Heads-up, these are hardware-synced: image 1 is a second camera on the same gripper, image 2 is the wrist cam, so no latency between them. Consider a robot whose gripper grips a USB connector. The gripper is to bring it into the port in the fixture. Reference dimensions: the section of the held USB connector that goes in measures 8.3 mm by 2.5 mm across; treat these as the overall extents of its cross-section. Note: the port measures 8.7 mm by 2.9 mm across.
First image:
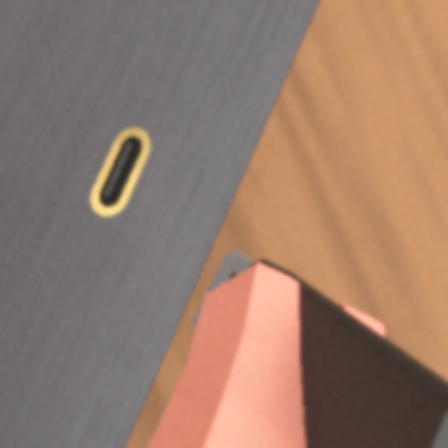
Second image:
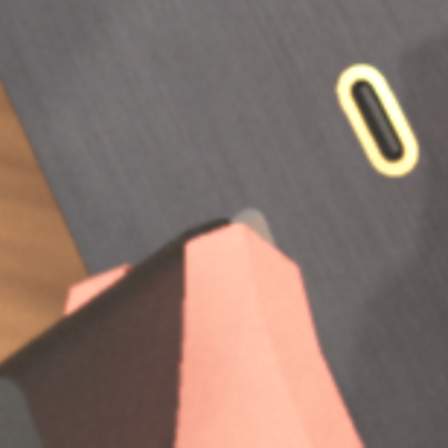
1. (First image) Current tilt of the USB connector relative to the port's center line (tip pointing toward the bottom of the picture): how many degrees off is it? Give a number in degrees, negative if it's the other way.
1
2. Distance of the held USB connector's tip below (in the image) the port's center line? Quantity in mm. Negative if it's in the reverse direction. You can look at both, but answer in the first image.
2.4
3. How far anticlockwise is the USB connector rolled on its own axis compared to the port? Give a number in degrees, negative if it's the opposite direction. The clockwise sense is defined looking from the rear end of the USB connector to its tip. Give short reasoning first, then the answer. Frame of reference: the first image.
Across its tip, its midline runs from [197, 329] to [237, 250]
Matched to the port, that would run from [200, 330] to [235, 249]
So it's rolled about 4° clockwise
=> -4
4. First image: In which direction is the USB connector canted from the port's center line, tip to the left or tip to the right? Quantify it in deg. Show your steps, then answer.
Tip at [217, 289]
30 mm back along its center line: [383, 421]
If it were straight, that would be at [391, 424]
The difference has a component of 8.0 px to the left
At about 10.92 px/mm, that's 8.0 / 10.92 = 0.7 mm
Its rear end leans asin(0.7 / 30) = 1° that way, so its tip points to the right
=> 1° right
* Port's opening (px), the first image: [120, 171]
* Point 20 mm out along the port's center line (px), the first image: [196, 225]
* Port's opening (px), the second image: [377, 120]
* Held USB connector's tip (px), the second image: [267, 258]
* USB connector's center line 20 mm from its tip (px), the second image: [155, 351]
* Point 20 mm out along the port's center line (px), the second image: [306, 175]
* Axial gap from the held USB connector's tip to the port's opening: 30.5 mm
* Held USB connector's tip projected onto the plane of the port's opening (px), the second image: [383, 160]
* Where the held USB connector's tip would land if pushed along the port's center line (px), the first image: [98, 196]
